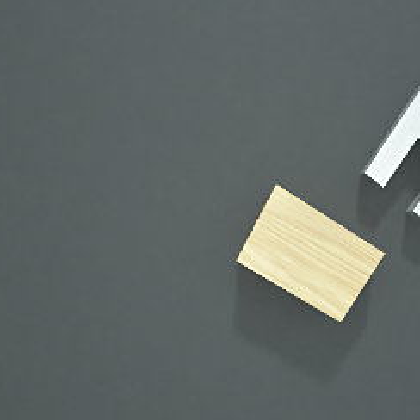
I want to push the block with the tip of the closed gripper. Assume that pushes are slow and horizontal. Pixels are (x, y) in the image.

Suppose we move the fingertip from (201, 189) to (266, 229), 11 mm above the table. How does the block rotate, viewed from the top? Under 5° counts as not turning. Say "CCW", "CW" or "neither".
neither
